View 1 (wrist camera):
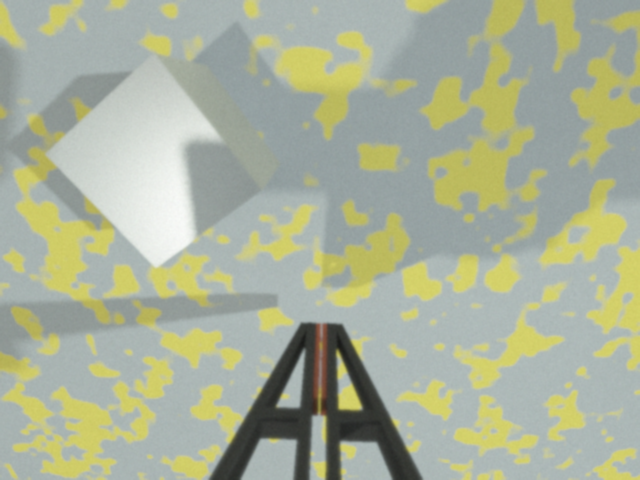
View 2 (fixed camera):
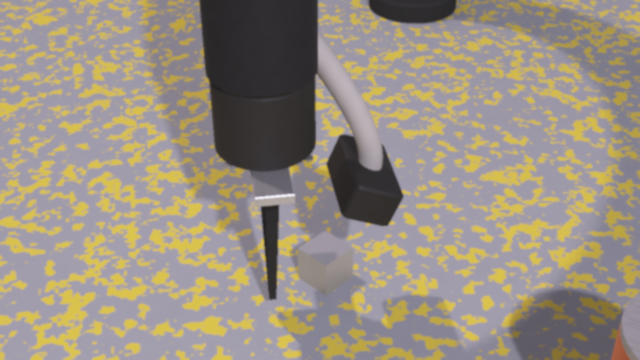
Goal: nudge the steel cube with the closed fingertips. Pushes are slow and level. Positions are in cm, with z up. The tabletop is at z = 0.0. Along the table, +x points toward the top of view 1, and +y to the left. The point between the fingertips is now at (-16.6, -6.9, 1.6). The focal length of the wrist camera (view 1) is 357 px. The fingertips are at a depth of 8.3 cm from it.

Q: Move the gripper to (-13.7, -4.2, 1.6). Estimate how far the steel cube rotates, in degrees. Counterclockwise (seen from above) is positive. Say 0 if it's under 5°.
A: -26

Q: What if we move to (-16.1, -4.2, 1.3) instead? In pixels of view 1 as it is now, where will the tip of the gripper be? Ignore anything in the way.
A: (204, 303)

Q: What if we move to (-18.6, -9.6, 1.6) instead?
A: (427, 396)

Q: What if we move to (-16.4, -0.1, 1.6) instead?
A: (30, 320)
